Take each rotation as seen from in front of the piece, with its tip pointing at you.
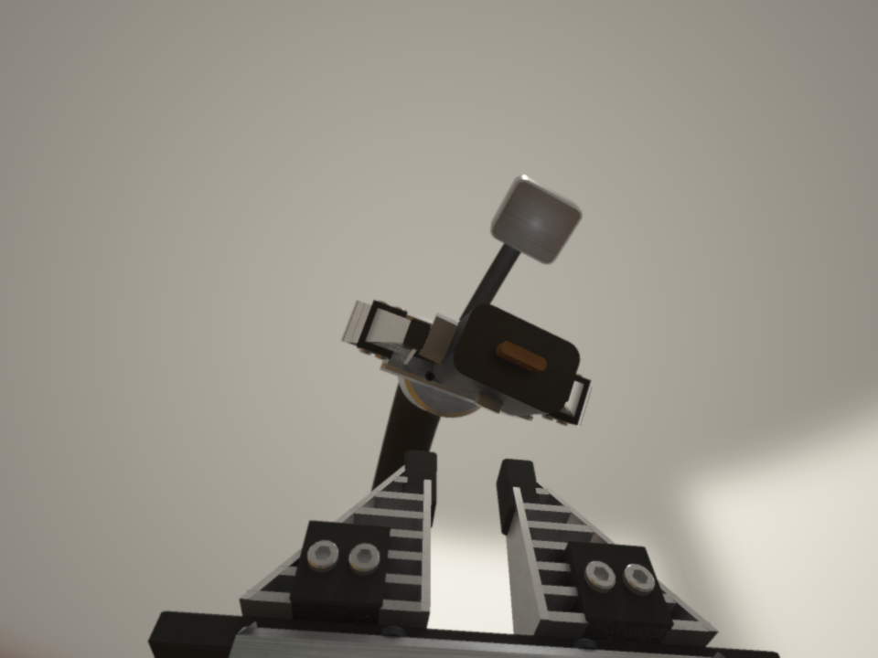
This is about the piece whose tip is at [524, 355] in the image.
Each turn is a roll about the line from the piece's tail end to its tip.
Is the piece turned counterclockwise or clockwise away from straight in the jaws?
clockwise
